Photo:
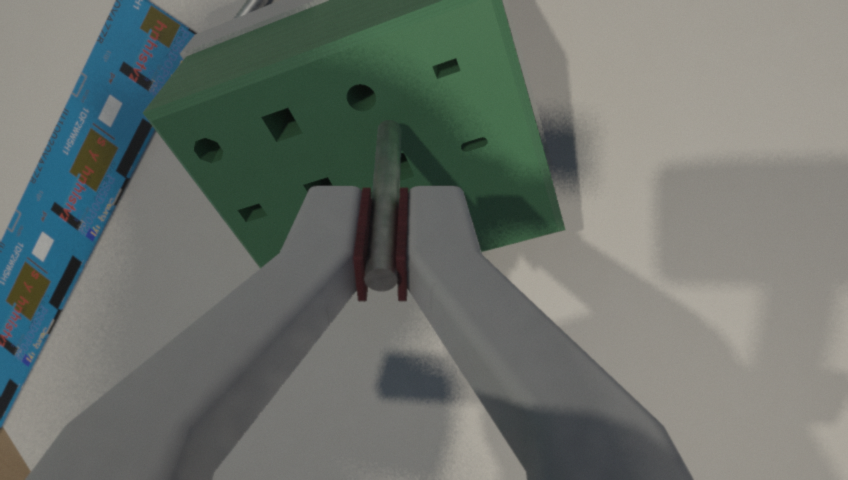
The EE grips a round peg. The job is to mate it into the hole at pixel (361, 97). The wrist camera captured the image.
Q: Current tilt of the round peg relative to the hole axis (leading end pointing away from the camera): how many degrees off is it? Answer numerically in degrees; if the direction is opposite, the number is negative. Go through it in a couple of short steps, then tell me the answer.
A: If it were straight, the round peg would be seen about 30° from end-on
It's seen about 31° from end-on
Its rear end leans 31 - 30 = 1° further from the camera, so its leading end points nearer to the camera
Final answer: -1

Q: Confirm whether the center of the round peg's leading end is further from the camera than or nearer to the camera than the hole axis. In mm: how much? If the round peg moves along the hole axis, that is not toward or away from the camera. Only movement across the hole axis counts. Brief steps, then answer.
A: Leading end at [389, 130], hole at [361, 97]
Gap along the axis ≈ 3.7 mm
Pushed straight in, it lands at [390, 121]
Its miss has a component of 17.5 px further from the camera
Scale that way ≈ 4.49 px/mm
Offset = 17.5 / 4.49 = 3.9 mm
Final answer: further, 3.9 mm

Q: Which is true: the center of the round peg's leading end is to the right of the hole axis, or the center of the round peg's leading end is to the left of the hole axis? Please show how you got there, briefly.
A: Leading end at [389, 130], hole at [361, 97]
Gap along the axis ≈ 3.7 mm
Pushed straight in, it lands at [390, 121]
Its miss has a component of 32.5 px to the right
Scale that way ≈ 5.04 px/mm
Offset = 32.5 / 5.04 = 6.4 mm
Final answer: right

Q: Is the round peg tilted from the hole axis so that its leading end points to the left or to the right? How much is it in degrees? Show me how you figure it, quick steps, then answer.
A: Leading end at [389, 130]
30 mm back along its center line: [384, 227]
If it were straight, that would be at [378, 226]
The difference has a component of 5.5 px to the right
At about 6.3 px/mm, that's 5.5 / 6.3 = 0.9 mm
Its rear end leans asin(0.9 / 30) = 2° that way, so its leading end points to the left
Final answer: left, 2°
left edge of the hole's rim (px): [346, 95]
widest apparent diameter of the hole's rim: 30 px
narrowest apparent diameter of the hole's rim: 27 px
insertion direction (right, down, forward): [0.01, -0.65, 0.76]
